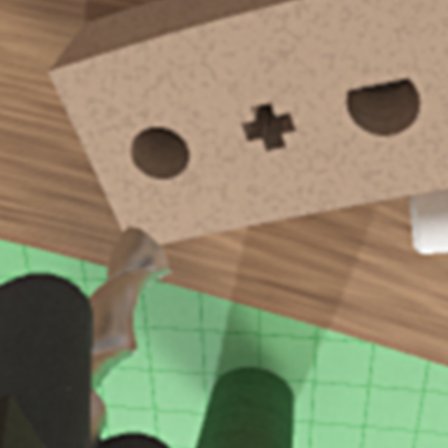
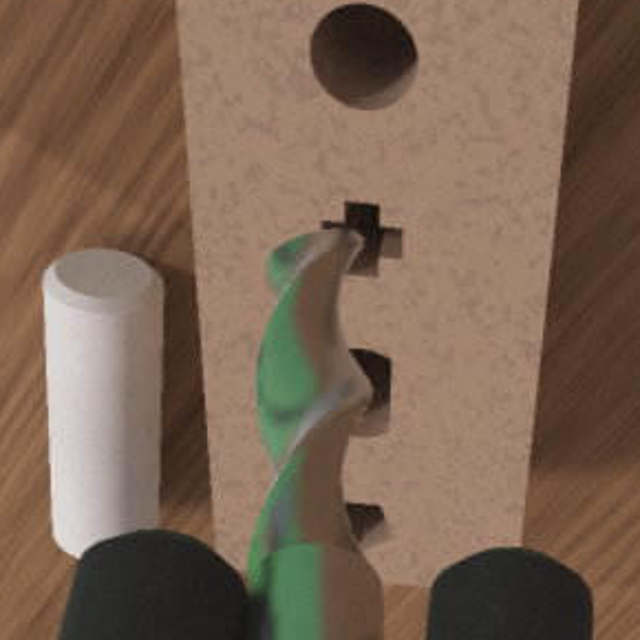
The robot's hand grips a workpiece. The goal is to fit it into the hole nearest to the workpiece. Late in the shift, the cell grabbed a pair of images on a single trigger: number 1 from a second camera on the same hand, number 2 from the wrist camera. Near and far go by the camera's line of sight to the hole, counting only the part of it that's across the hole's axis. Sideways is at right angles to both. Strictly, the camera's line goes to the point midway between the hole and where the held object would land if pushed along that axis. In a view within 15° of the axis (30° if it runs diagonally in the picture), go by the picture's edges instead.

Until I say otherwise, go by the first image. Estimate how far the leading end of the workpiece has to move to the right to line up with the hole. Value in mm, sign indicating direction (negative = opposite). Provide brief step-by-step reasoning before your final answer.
Leading end at (146, 249), hole at (159, 153)
Gap along the axis ≈ 36.5 mm
Pushed straight in, it lands at (181, 149)
Its miss has a component of 18.8 px to the right
Scale that way ≈ 5.08 px/mm
Offset = 18.8 / 5.08 = 3.7 mm
=> -3.7
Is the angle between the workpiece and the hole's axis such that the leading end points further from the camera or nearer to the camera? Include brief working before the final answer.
If it were straight, the workpiece would be seen about 35° from end-on
It's seen about 28° from end-on
Its rear end leans 35 - 28 = 7° nearer to the camera, so its leading end points further from the camera
=> Further
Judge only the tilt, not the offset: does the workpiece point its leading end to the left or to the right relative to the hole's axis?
Right
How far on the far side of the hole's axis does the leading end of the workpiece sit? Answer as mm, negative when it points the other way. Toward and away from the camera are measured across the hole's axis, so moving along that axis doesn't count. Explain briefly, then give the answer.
The first image: leading end at (146, 249), hole at (159, 153)
The second image: leading end at (314, 253), hole at (364, 58)
Let g be the gap along the axis, d the offset away from the first image's camera, and s the offset to the right in the first image
s ≈ 3.7 mm
In the first image it looks 15.5 mm out along the axis: 0.49 g + 0.87 d - 0.02 s = 15.5
In the second image it looks 18.3 mm out along the axis: 0.39 g - 0.36 d + 0.85 s = 18.3
Solving: g = 36.4 mm, d = -2.6 mm
=> -2.6
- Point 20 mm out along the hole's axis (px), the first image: (140, 203)
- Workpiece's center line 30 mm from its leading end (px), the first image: (102, 341)
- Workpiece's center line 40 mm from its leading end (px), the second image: (314, 533)
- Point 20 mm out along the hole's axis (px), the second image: (340, 134)
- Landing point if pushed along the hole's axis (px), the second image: (360, 96)
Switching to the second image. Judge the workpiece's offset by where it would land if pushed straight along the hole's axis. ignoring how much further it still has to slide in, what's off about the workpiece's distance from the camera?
it's too far
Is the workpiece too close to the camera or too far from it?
Too far
